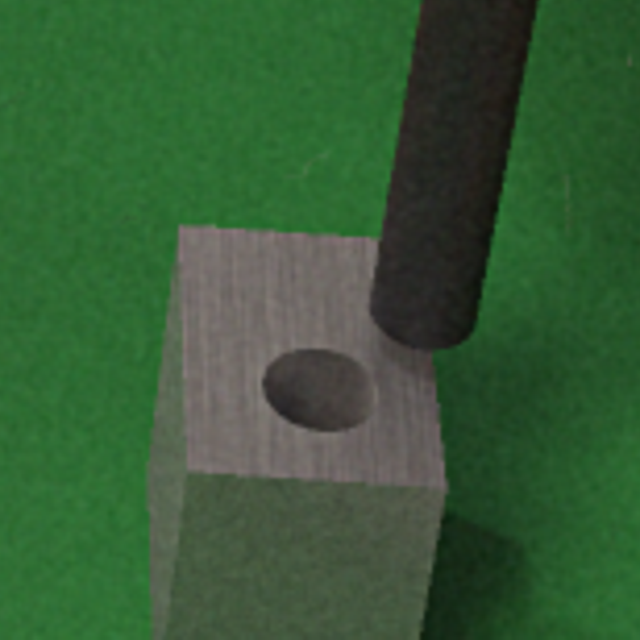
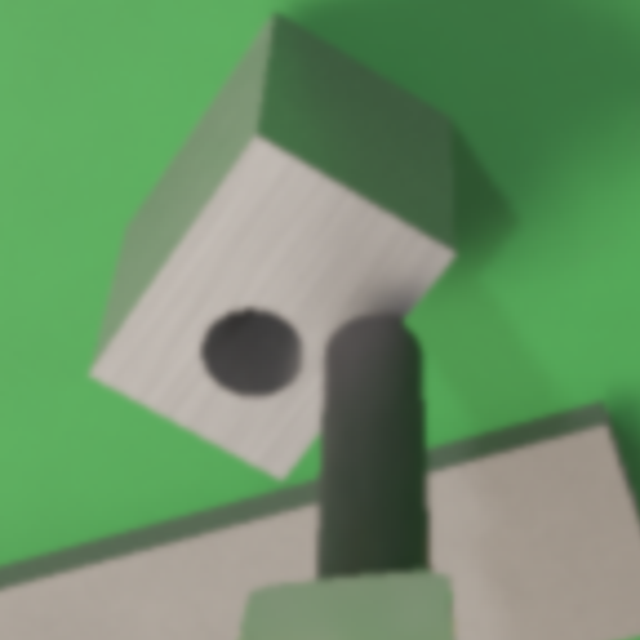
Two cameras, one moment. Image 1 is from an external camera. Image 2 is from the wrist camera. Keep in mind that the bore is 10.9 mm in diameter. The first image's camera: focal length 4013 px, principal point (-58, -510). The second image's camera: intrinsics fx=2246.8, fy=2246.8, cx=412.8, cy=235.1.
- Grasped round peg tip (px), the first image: (421, 317)
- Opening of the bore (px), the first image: (320, 389)
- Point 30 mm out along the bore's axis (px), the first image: (358, 144)
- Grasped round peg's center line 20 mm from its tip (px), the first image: (451, 155)
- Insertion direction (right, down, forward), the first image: [-0.06, 0.85, 0.53]
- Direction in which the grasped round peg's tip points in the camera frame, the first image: [-0.08, 0.85, 0.51]
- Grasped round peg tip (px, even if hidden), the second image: (373, 355)
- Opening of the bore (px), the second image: (252, 353)
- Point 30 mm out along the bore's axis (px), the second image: (231, 520)
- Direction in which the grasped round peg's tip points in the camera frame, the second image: [-0.02, -0.46, 0.89]
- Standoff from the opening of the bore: 2.4 mm
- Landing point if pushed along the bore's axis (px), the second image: (373, 343)
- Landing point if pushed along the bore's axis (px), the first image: (418, 336)

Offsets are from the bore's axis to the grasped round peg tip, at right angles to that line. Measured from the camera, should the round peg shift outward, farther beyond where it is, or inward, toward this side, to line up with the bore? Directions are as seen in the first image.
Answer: Inward

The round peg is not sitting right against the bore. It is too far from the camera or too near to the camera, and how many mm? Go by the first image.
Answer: Too far from the camera, by 9.6 mm.

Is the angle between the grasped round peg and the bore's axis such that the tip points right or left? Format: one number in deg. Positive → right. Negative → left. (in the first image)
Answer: -1

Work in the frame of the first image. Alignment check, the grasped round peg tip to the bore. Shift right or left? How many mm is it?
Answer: 8.2 mm left

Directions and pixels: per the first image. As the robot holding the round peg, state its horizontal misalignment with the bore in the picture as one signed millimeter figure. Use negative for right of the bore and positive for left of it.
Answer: -8.2 mm
